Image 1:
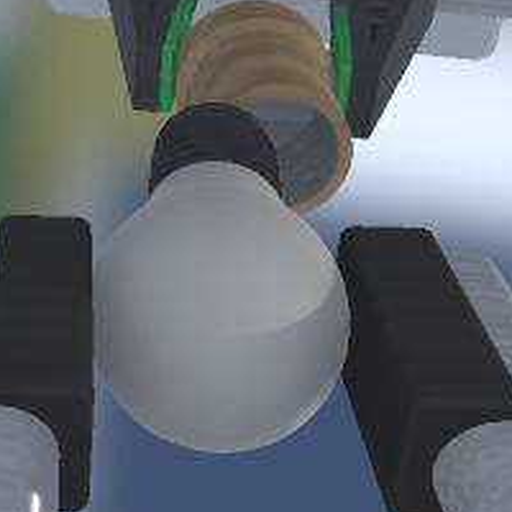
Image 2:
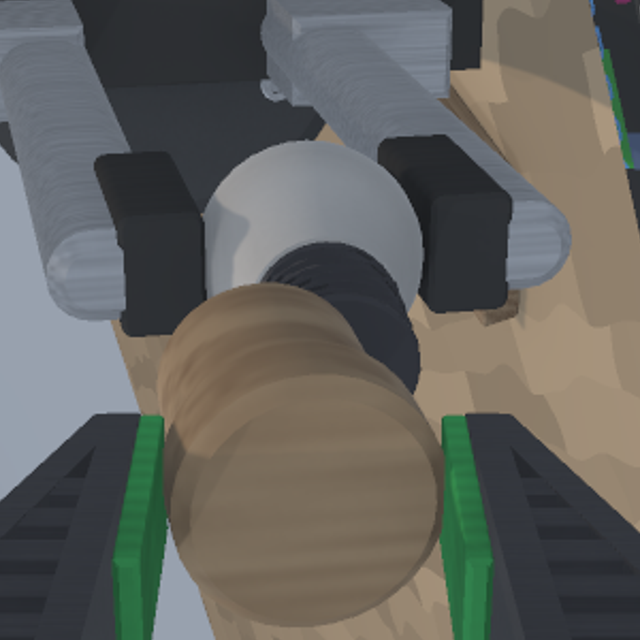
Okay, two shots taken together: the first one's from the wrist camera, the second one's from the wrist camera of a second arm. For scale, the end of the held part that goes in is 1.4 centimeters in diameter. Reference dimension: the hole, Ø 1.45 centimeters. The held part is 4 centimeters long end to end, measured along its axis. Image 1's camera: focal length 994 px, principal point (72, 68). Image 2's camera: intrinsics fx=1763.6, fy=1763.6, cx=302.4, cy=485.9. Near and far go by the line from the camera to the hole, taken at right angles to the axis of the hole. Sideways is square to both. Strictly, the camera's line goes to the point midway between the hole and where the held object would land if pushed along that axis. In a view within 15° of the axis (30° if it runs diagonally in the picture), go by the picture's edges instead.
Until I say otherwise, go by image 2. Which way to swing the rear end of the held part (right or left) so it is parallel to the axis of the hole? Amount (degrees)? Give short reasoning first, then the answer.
Leading end at (342, 370)
30 mm back along its center line: (308, 251)
If it were straight, that would be at (282, 254)
The difference has a component of 24.6 px right
At about 10.08 px/mm, that's 24.6 / 10.08 = 2.4 mm
Its rear end leans asin(2.4 / 30) = 5° that way, so its leading end points left
=> 5 deg left
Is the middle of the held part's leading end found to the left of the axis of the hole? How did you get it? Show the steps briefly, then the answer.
Leading end at (342, 370), hole at (261, 381)
Gap along the axis ≈ 0.7 mm
Pushed straight in, it lands at (344, 374)
Its miss has a component of 78.5 px right
Scale that way ≈ 11.95 px/mm
Offset = 78.5 / 11.95 = 6.6 mm
=> no
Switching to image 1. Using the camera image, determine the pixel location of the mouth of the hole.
(275, 155)
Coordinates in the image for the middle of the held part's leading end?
(213, 154)
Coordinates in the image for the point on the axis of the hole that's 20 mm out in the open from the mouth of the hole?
(306, 259)
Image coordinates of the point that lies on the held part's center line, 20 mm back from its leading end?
(215, 257)
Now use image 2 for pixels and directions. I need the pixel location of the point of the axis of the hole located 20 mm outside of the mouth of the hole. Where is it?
(227, 297)
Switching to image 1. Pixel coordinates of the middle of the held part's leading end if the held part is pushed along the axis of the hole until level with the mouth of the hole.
(213, 151)
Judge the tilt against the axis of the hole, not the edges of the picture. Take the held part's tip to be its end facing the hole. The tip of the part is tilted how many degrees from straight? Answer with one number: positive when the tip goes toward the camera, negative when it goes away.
-2°
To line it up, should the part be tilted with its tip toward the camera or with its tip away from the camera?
Tilt it 2° with its tip toward the camera.
